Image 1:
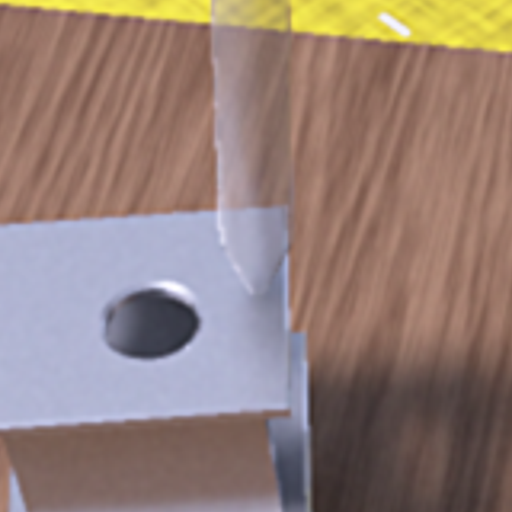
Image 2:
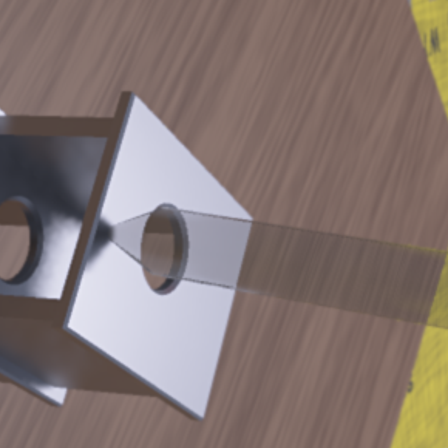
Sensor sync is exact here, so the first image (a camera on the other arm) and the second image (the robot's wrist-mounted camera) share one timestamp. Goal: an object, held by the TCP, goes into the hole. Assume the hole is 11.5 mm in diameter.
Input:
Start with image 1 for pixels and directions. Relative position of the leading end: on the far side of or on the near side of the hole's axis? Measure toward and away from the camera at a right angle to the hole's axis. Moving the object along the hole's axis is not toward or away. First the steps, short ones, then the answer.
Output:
Image 1: leading end at (257, 289), hole at (151, 320)
Image 2: leading end at (113, 233), hole at (165, 249)
Let g be the gap along the axis, d the offset away from image 1's camera, and s the offset to the right in image 1
s ≈ 13.4 mm
In image 1 it looks 1.0 mm out along the axis: 0.67 g + 0.74 d - 0.02 s = 1.0
In image 2 it looks -6.5 mm out along the axis: 0.86 g - 0.12 d - 0.49 s = -6.5
Solving: g = 0.3 mm, d = 1.5 mm
Final answer: far side
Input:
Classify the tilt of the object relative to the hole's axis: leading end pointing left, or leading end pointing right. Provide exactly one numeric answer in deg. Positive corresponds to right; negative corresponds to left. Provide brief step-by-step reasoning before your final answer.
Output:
Leading end at (257, 289)
30 mm back along its center line: (252, 83)
If it were straight, that would be at (226, 108)
The difference has a component of 31.1 px right
At about 8.91 px/mm, that's 31.1 / 8.91 = 3.5 mm
Its tail end leans asin(3.5 / 30) = 7° that way, so its leading end points left
Final answer: -7
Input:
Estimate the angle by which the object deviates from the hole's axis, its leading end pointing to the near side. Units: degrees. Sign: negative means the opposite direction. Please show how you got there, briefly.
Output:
Leading end at (257, 289)
30 mm back along its center line: (252, 83)
If it were straight, that would be at (226, 108)
The difference has a component of 22.9 px to the far side
At about 6.22 px/mm, that's 22.9 / 6.22 = 3.7 mm
Its tail end leans asin(3.7 / 30) = 7° that way, so its leading end points to the near side
Final answer: +7
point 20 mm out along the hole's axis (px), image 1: (124, 204)
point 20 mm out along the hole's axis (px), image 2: (298, 256)
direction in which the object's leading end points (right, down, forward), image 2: [-0.89, -0.15, 0.43]
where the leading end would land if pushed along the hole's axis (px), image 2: (111, 233)
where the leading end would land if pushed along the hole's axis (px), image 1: (258, 291)
